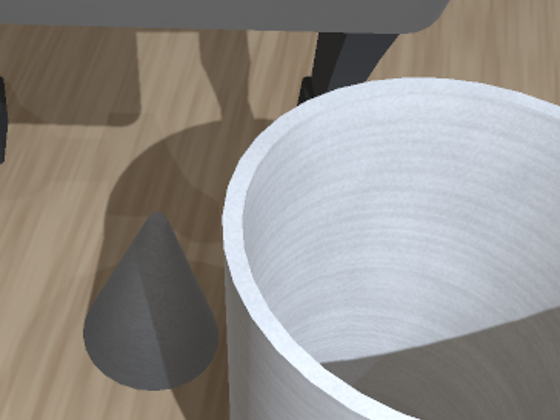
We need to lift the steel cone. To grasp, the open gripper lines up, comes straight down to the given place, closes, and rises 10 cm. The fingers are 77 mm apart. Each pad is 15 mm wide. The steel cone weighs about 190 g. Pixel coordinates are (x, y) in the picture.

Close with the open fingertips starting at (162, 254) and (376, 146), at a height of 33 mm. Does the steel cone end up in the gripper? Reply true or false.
false
